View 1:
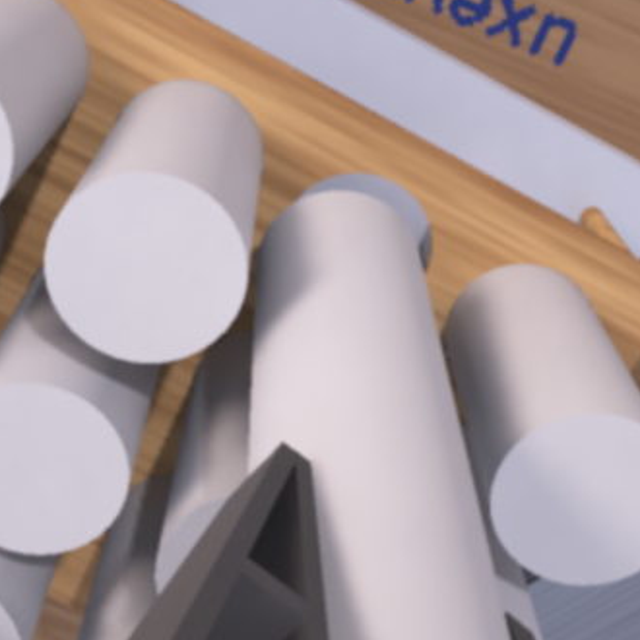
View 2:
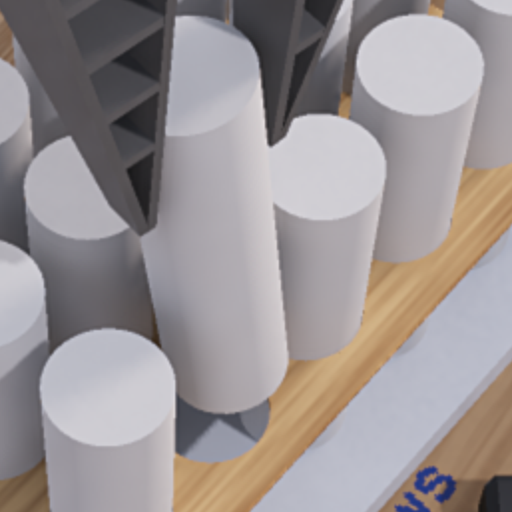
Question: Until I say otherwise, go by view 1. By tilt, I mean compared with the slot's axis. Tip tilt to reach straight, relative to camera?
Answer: 6° away from the camera.
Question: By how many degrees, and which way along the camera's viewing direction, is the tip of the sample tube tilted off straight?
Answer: 6° toward the camera
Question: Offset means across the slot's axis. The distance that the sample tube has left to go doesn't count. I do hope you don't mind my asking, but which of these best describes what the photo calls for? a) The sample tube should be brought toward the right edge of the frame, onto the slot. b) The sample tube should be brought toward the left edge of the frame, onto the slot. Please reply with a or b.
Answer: a
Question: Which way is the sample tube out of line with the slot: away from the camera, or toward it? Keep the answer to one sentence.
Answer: It is out of line toward the camera.
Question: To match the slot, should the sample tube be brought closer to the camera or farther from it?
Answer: Farther
